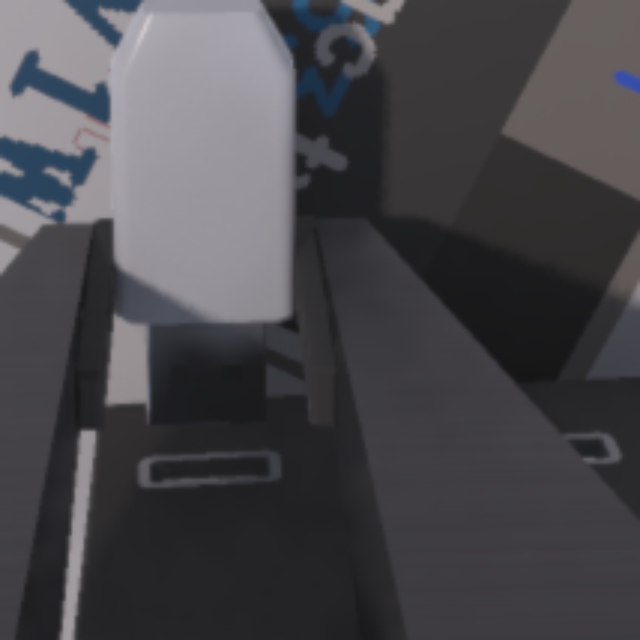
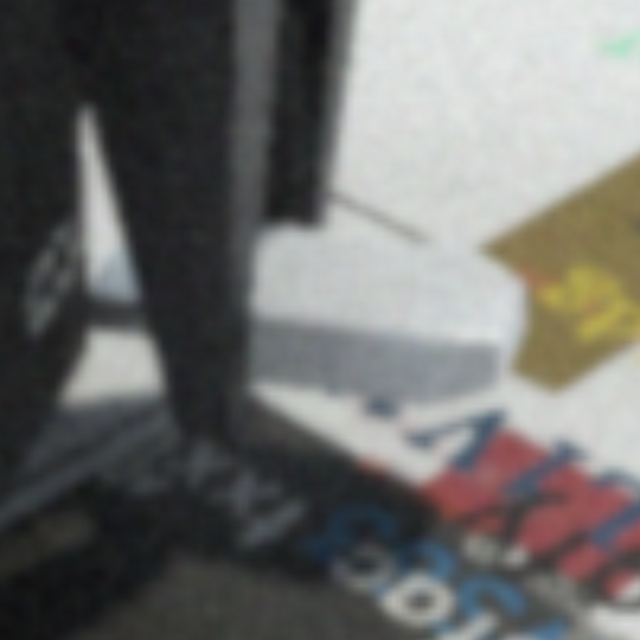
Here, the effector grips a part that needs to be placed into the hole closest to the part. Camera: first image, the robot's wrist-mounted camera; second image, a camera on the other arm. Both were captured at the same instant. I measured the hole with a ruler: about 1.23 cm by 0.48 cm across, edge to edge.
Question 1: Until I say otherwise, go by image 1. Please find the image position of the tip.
(207, 415)
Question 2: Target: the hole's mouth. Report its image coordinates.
(209, 469)
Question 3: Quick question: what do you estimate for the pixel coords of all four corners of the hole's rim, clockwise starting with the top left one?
(150, 461), (269, 455), (271, 476), (149, 483)
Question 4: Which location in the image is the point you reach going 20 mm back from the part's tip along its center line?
(204, 230)
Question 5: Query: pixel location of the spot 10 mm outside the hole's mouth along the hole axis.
(205, 377)
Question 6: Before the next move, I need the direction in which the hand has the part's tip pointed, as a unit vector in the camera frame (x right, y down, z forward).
[0.01, 0.98, 0.22]
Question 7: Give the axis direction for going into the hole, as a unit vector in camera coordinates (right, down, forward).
[0.04, 0.98, 0.17]
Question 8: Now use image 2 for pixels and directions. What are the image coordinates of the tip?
(105, 283)
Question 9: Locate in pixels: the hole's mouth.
(52, 274)
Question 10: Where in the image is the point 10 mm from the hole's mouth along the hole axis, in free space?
(142, 288)
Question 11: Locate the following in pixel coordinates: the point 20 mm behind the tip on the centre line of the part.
(287, 306)
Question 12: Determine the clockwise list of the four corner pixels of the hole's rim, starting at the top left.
(70, 225), (72, 262), (34, 324), (32, 286)
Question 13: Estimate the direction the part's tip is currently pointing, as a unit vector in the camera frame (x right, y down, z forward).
[-0.91, -0.16, 0.38]
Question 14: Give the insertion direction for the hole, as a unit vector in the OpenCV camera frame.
[-0.93, -0.18, 0.33]
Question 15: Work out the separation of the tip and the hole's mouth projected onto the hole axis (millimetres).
5.9
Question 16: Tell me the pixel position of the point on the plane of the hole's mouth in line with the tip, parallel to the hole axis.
(52, 275)
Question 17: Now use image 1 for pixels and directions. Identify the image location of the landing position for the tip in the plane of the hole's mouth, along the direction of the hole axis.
(209, 468)
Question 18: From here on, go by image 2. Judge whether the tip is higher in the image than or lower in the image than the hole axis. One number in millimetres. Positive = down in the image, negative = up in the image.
0.1
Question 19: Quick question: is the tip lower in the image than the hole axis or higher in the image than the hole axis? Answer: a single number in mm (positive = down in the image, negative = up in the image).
0.1
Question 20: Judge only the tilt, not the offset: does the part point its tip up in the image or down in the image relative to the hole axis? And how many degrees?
1.2° down
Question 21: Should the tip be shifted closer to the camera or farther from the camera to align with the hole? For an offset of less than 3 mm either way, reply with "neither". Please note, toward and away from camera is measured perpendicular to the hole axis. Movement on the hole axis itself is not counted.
neither
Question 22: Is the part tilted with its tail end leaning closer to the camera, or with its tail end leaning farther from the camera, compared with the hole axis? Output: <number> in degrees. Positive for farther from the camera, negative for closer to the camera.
-3.2
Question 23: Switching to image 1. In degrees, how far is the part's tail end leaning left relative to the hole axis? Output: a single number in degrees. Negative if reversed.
-1.9
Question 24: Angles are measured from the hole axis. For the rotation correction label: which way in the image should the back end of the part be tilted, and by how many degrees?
Left, 1.9°
